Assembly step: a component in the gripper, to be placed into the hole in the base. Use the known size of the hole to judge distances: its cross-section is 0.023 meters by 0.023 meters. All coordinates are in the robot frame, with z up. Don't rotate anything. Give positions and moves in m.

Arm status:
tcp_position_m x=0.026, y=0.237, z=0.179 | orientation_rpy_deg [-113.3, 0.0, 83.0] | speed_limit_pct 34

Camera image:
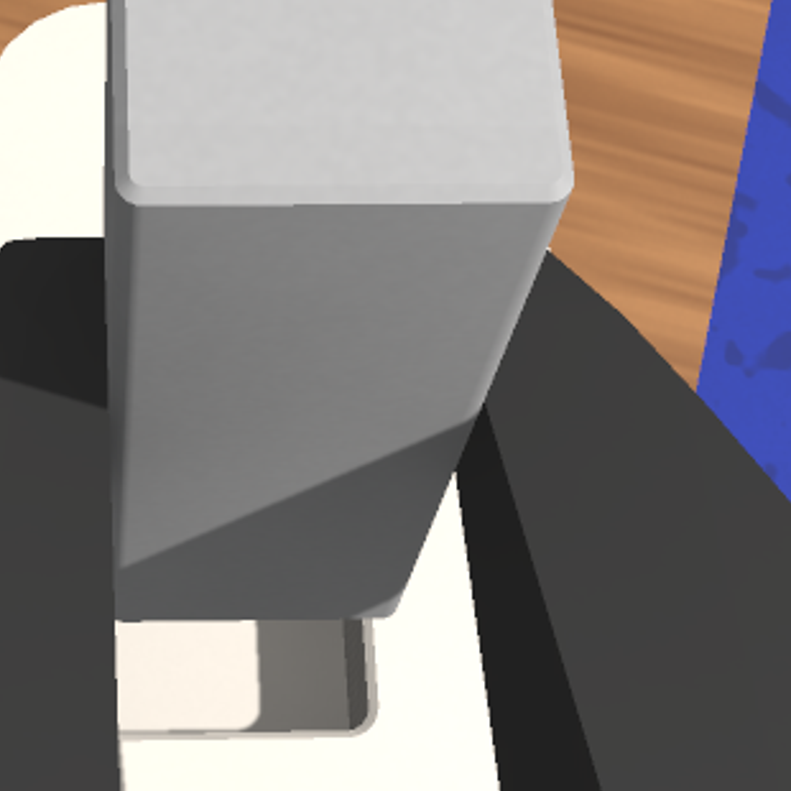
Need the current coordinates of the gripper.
x=0.026, y=0.237, z=0.179
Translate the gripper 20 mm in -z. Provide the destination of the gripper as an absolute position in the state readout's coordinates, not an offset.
x=0.026, y=0.237, z=0.159
